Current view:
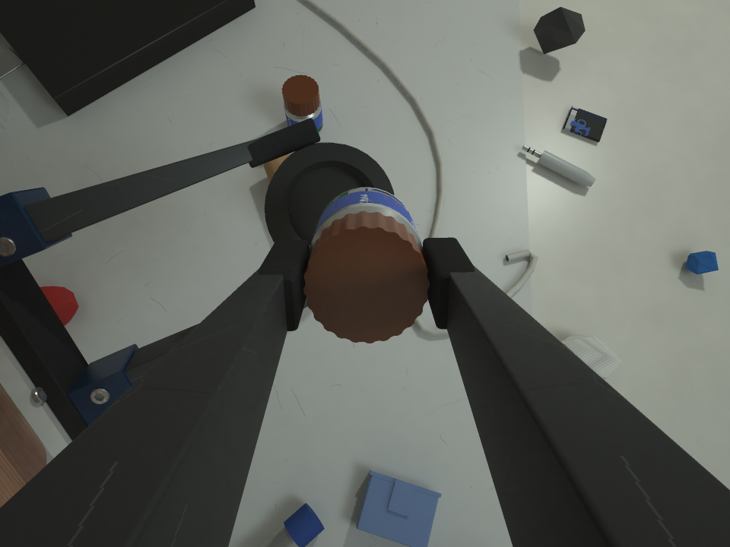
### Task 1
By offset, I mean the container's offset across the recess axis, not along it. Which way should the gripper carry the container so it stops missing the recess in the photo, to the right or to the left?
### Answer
It should carry it to the left.
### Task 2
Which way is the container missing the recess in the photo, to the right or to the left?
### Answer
It's missing it to the right.
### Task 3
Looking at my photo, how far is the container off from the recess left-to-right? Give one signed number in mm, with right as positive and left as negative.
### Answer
+7.0 mm
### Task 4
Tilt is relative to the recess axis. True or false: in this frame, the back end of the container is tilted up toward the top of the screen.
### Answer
False
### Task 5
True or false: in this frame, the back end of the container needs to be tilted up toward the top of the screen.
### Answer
True
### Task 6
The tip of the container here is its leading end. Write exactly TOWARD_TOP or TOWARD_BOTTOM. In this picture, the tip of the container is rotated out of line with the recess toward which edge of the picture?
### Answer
TOWARD_TOP
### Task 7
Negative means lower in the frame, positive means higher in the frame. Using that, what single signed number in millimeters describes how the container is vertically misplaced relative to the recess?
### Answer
-2.3 mm
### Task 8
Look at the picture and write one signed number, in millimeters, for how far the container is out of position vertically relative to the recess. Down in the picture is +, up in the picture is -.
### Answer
+2.3 mm
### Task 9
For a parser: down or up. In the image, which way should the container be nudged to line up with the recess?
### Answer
up
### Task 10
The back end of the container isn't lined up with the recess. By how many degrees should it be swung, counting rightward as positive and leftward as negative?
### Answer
+8°
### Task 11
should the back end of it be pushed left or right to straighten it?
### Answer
right
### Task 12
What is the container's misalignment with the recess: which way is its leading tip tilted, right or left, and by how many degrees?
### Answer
Right, 8 degrees
